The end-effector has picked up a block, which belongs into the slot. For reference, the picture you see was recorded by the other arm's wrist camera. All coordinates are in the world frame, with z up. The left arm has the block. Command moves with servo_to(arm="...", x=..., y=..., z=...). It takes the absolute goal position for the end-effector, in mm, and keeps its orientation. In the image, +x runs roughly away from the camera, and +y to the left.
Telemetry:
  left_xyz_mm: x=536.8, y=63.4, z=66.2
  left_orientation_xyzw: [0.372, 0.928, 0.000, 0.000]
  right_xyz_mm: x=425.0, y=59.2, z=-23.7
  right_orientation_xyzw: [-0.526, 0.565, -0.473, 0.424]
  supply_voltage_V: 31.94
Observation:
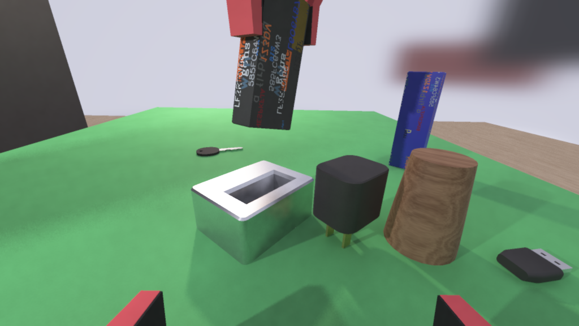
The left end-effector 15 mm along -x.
servo_to(arm="left", x=521.8, y=63.4, z=66.2)
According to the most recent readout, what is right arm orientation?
[-0.526, 0.565, -0.473, 0.424]
